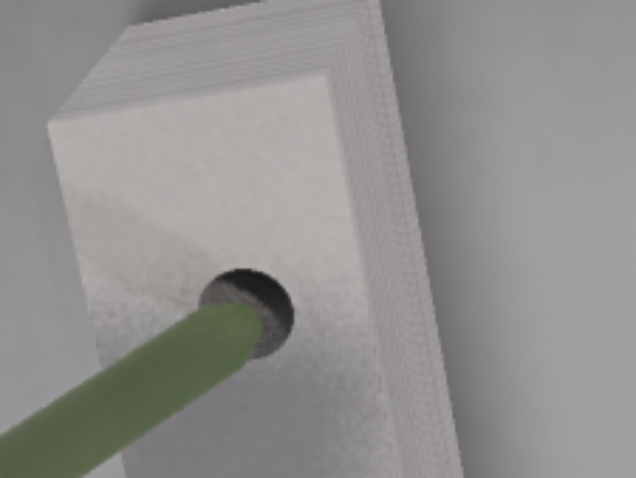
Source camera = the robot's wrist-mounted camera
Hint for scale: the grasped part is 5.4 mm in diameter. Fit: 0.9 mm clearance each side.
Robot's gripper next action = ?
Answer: Swing the grasped part's tail end 17.7° right and 9.7° towards the camera, pivoting on its leading end. Then slide it straight in.
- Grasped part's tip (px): (240, 324)
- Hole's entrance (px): (245, 314)
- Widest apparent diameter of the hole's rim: 98 px
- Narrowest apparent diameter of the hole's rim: 90 px
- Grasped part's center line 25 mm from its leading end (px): (55, 446)
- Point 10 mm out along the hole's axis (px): (222, 362)
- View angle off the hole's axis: 22.0°
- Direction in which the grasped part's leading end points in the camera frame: [0.63, -0.37, 0.68]
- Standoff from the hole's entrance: 2.5 mm
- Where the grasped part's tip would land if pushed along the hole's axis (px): (246, 313)
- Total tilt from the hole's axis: 20.1°
